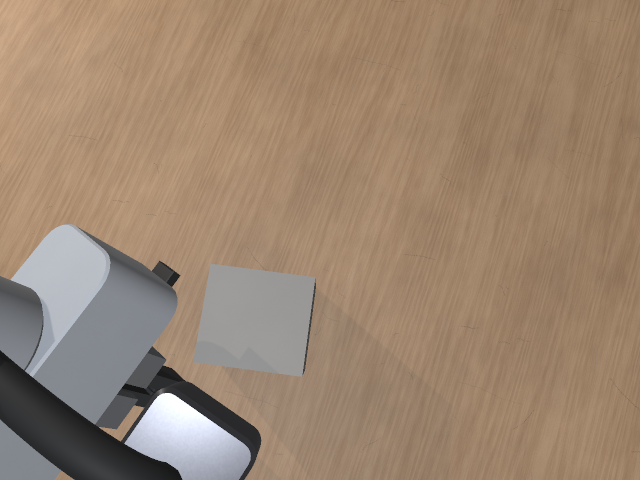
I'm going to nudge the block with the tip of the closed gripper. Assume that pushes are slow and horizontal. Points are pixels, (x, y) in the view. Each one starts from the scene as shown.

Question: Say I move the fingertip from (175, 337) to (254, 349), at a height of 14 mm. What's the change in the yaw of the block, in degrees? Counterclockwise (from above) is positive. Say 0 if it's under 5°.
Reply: 25

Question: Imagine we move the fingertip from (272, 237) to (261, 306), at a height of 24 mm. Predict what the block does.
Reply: It slides along with almost no turn.

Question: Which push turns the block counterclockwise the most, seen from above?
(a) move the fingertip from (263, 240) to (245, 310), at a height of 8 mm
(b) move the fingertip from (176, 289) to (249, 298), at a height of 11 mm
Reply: (a)

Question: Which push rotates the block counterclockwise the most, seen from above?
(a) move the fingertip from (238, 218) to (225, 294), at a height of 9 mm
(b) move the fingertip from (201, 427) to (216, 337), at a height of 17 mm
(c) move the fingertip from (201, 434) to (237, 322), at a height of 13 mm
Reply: (a)
